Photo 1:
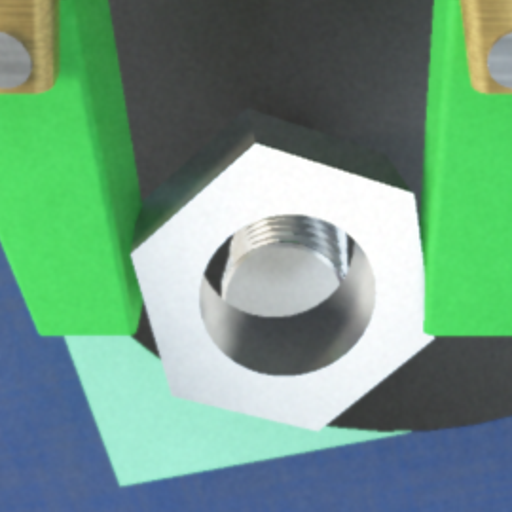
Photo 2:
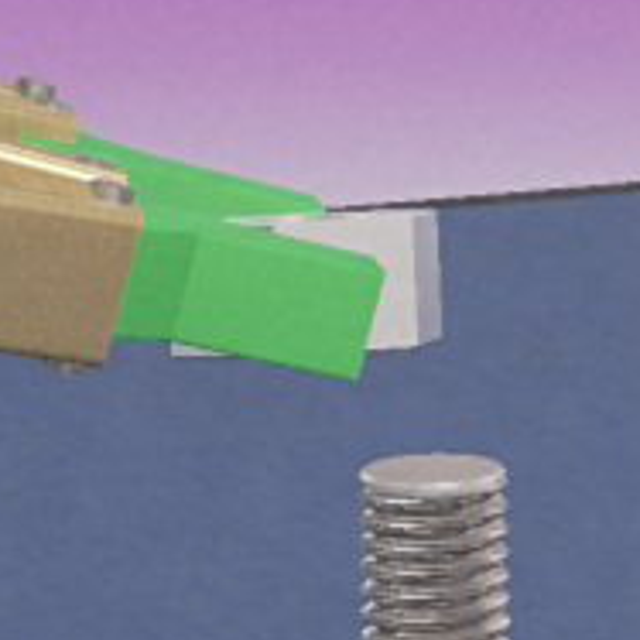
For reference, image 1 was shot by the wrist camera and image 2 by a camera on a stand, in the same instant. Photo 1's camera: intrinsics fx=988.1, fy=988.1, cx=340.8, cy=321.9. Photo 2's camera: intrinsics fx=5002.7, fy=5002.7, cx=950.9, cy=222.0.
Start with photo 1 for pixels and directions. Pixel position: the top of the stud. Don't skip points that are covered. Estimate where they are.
(284, 302)
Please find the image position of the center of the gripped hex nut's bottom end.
(276, 245)
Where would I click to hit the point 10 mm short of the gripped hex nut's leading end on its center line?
(285, 282)
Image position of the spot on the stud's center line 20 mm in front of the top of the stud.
(277, 382)
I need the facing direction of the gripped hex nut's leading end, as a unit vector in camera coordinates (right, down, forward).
[-0.14, -0.43, 0.89]
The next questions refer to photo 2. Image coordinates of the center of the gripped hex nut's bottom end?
(309, 348)
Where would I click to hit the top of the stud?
(432, 468)
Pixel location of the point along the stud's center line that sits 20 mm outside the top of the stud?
(428, 282)
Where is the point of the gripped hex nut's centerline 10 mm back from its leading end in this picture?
(304, 252)
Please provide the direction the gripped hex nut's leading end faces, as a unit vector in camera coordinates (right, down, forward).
[0.04, 1.00, 0.04]
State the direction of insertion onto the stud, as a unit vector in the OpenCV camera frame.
[0.00, 0.99, 0.17]
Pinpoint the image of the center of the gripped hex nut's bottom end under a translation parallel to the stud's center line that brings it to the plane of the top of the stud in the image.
(311, 476)
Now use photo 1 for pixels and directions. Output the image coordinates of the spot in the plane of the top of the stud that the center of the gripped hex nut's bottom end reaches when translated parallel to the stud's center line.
(281, 202)
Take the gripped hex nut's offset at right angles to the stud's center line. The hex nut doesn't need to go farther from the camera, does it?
Yes, it does.
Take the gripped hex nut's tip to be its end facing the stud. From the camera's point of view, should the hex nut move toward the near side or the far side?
Toward the far side.
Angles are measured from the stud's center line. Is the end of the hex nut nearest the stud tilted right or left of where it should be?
left
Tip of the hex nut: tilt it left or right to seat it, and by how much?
Right by 7°
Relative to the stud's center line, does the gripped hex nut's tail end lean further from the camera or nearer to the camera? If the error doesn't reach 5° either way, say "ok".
ok
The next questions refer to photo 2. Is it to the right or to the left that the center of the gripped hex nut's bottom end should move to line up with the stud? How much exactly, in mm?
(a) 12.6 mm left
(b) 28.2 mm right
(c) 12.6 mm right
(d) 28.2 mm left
c
